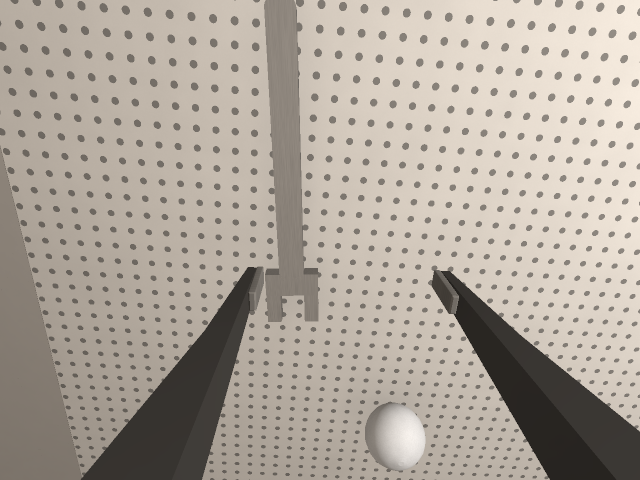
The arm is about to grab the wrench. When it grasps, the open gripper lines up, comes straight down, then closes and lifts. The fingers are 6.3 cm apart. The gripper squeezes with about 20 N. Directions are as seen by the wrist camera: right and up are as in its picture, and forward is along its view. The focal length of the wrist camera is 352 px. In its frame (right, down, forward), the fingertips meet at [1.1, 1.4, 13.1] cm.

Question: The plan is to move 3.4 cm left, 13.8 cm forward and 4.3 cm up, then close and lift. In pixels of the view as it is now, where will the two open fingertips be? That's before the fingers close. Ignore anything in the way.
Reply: [248, 200] and [330, 202]

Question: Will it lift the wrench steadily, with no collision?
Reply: Yes
